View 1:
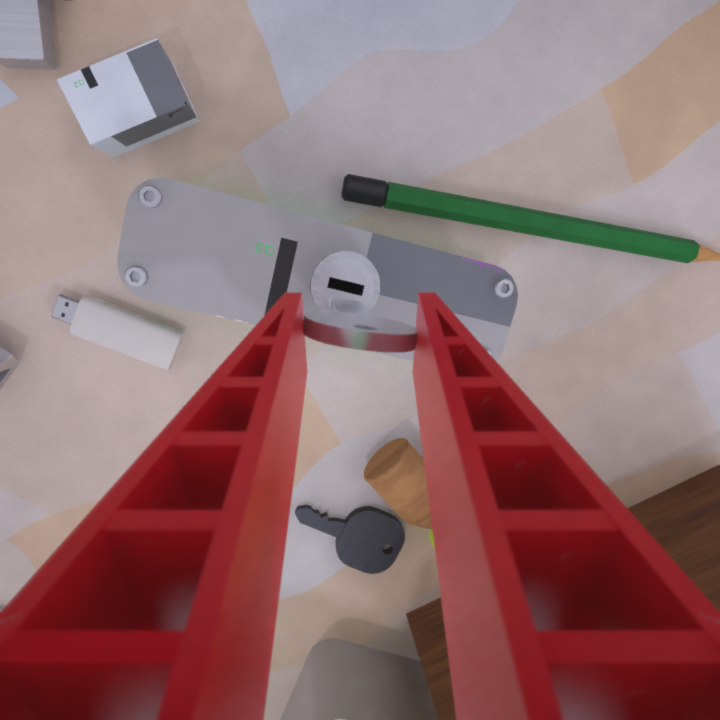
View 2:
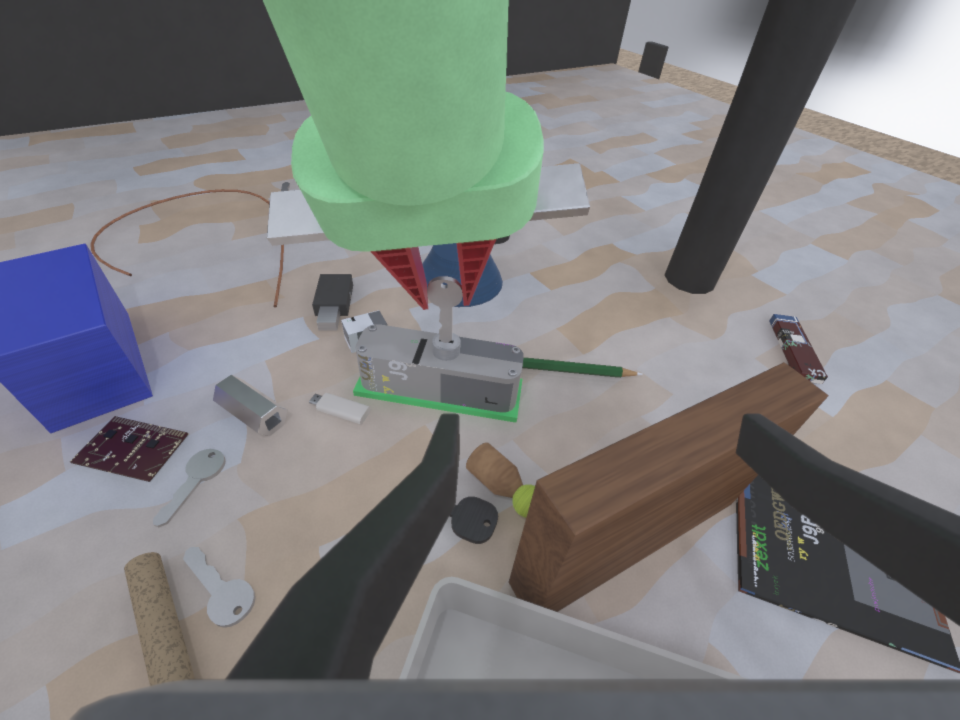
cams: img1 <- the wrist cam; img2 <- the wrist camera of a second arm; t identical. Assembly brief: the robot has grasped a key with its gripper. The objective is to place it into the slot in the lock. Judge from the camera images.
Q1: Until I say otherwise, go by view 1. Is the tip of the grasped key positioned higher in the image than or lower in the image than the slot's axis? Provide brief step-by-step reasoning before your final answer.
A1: Tip at (344, 302), slot at (345, 286)
Gap along the axis ≈ 2.9 mm
Pushed straight in, it lands at (343, 301)
Its miss has a component of 15.1 px down in the image
Scale that way ≈ 3.98 px/mm
Offset = 15.1 / 3.98 = 3.8 mm
So: lower
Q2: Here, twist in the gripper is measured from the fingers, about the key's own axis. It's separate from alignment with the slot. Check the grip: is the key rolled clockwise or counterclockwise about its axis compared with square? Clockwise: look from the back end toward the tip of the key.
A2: clockwise
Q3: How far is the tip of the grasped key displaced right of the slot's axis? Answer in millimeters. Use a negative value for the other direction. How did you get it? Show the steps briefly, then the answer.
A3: Tip at (344, 302), slot at (345, 286)
Gap along the axis ≈ 2.9 mm
Pushed straight in, it lands at (343, 301)
Its miss has a component of 3.0 px left
Scale that way ≈ 3.94 px/mm
Offset = 3.0 / 3.94 = 0.8 mm
So: -0.8
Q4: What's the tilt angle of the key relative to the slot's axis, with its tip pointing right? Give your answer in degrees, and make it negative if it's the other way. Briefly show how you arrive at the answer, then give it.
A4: Tip at (344, 302)
30 mm back along its center line: (355, 322)
If it were straight, that would be at (358, 315)
The difference has a component of 2.7 px left
At about 5.22 px/mm, that's 2.7 / 5.22 = 0.5 mm
Its back end leans asin(0.5 / 30) = 1° that way, so its tip points right
So: 1
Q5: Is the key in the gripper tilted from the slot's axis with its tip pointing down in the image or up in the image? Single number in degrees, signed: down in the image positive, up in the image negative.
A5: -3
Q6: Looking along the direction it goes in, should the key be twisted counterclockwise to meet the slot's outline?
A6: No.
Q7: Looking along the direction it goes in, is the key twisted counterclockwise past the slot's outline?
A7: Yes.
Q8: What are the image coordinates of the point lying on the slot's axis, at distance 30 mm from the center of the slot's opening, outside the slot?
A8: (360, 294)
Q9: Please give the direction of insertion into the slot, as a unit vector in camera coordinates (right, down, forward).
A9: [-0.12, -0.19, 0.97]
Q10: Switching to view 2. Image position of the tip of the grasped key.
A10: (445, 341)
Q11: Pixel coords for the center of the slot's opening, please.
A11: (446, 340)
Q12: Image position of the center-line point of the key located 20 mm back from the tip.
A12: (445, 317)
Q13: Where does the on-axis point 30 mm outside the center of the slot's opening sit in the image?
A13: (446, 302)
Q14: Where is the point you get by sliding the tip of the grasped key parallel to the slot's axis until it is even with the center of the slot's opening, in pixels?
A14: (445, 345)
